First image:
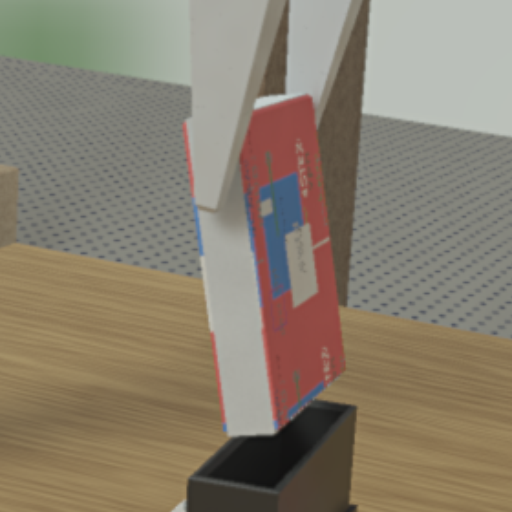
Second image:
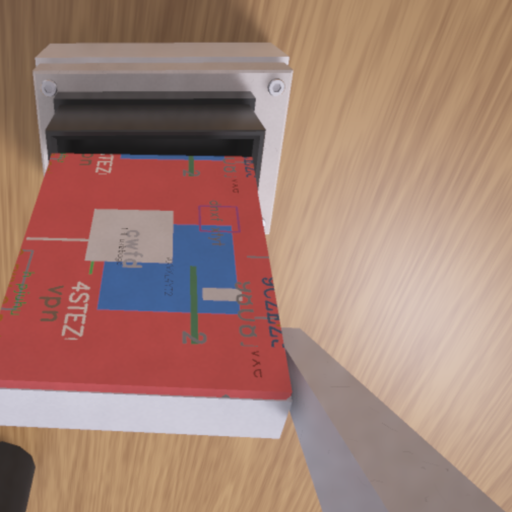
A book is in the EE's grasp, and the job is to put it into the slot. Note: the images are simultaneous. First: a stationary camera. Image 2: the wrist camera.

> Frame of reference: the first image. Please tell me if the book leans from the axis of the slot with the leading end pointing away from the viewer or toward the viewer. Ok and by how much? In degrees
6° toward
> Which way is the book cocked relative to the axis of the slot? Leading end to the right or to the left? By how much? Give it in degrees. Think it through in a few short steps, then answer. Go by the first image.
Leading end at [289, 402]
50 mm back along its center line: [265, 218]
If it were straight, that would be at [302, 221]
The difference has a component of 36.9 px to the left
At about 3.88 px/mm, that's 36.9 / 3.88 = 9.5 mm
Its rear end leans asin(9.5 / 50) = 11° that way, so its leading end points to the right
Final answer: 11° right
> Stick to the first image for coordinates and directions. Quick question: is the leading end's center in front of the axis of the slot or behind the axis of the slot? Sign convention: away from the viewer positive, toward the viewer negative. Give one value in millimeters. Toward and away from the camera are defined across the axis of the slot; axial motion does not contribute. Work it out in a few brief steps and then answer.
The first image: leading end at [289, 402], slot at [278, 438]
The second image: leading end at [150, 175], slot at [154, 169]
Let g be the gap along the axis, d the offset away from the first image's camera, and s the offset to the right in the first image
s ≈ 2.2 mm
In the first image it looks 9.5 mm out along the axis: 0.93 g + 0.38 d = 9.5
In the second image it looks -1.1 mm across the axis (right is positive): -0.96 d - 0.28 s = -1.1
Solving: g = 10.0 mm, d = 0.5 mm
Final answer: 0.5
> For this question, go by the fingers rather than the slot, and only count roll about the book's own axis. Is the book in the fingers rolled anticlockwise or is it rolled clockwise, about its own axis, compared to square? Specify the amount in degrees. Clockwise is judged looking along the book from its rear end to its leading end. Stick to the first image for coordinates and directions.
1° anticlockwise
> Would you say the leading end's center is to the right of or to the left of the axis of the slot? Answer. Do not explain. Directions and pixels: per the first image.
right
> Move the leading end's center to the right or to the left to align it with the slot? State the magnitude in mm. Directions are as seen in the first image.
2.2 mm left
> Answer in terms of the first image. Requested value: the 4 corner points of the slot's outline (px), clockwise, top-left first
[203, 474], [284, 397], [344, 406], [271, 486]
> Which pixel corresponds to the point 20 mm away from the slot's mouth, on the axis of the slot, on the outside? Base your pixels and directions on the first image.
[283, 367]
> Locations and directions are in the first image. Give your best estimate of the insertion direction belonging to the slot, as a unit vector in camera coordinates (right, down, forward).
[-0.10, 0.98, 0.19]
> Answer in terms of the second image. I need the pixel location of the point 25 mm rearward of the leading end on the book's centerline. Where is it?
[146, 228]
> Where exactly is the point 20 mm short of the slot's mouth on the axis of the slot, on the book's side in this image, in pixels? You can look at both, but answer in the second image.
[155, 194]
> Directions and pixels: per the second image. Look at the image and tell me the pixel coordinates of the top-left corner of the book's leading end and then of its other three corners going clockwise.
[54, 154], [249, 157], [243, 195], [59, 191]
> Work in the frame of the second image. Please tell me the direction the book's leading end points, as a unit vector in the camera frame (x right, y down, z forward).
[0.06, -0.72, 0.69]
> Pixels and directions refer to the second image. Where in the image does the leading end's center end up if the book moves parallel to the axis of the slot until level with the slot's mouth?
[150, 163]
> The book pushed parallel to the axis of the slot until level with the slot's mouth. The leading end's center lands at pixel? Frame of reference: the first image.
[286, 438]
